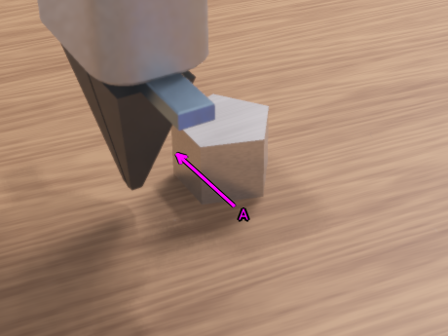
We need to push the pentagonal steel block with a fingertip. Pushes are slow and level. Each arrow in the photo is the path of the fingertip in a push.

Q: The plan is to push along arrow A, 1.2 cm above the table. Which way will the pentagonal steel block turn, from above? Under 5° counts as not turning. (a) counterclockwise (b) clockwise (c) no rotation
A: b
